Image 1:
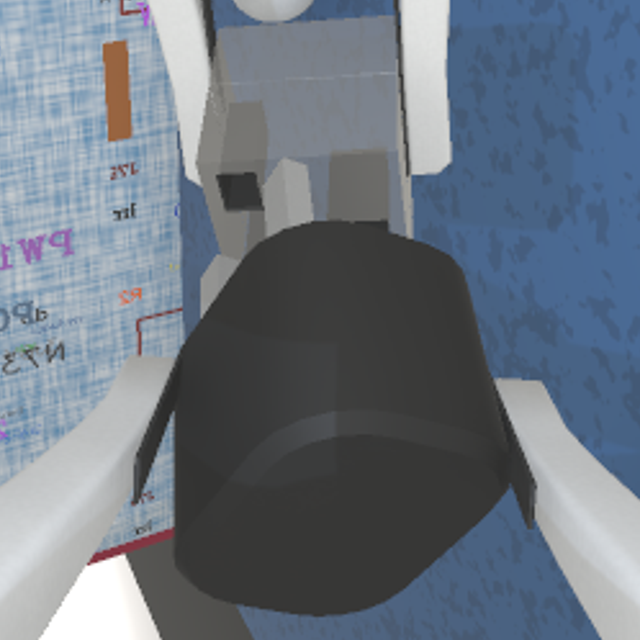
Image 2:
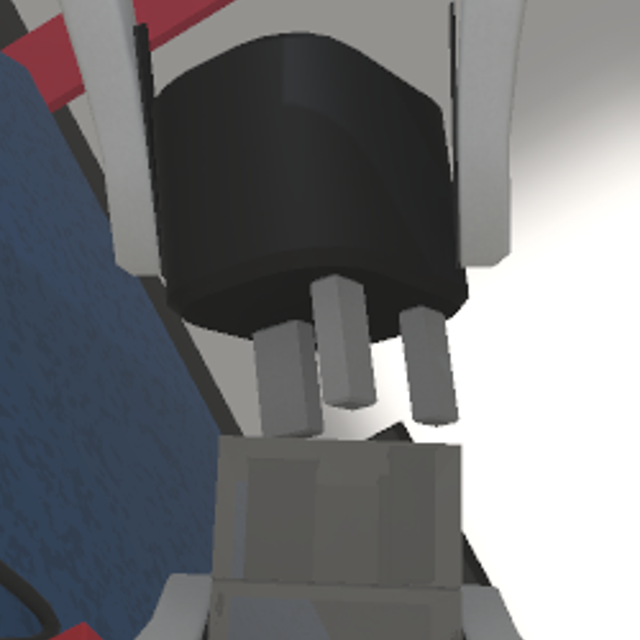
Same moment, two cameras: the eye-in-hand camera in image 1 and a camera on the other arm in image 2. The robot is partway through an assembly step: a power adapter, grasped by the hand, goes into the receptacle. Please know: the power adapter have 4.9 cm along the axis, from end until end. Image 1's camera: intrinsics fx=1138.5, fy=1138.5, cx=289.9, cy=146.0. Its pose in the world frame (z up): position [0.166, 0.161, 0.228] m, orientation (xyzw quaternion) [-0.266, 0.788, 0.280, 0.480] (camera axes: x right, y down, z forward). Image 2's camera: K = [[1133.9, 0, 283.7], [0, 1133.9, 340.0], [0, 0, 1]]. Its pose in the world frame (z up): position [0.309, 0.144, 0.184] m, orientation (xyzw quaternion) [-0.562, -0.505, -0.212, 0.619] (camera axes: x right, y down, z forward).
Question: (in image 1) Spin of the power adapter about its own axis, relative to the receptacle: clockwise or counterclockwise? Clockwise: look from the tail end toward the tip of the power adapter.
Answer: Clockwise

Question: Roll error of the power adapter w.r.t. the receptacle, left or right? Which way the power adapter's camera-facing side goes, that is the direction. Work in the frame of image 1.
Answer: Right
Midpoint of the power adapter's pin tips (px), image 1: (306, 239)
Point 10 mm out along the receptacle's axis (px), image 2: (338, 395)
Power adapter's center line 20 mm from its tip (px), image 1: (318, 343)

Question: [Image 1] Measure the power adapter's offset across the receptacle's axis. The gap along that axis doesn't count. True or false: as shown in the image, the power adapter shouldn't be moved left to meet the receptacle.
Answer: True

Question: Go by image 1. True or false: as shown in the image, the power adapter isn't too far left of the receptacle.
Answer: False
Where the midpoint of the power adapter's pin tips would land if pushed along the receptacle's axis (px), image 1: (308, 218)
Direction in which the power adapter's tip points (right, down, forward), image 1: [-0.07, -0.67, 0.74]
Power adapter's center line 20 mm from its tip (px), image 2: (321, 291)
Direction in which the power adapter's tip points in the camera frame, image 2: [0.10, 0.96, -0.26]

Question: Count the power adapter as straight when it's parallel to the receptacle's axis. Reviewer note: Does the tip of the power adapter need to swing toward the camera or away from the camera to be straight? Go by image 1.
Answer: The tip needs to swing 2.4° toward the camera.

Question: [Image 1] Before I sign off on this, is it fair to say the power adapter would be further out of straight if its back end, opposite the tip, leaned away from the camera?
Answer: No
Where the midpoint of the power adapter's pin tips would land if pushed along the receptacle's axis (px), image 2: (336, 459)

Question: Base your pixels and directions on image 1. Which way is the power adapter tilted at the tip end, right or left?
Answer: Left

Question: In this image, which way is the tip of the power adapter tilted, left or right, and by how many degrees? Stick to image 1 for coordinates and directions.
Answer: Left, 7.6 degrees

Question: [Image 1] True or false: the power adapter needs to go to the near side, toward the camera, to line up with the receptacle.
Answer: False

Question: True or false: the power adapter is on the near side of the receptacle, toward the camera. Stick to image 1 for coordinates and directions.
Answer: True
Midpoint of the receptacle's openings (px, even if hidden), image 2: (336, 464)
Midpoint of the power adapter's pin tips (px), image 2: (337, 428)
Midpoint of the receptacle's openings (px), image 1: (310, 236)
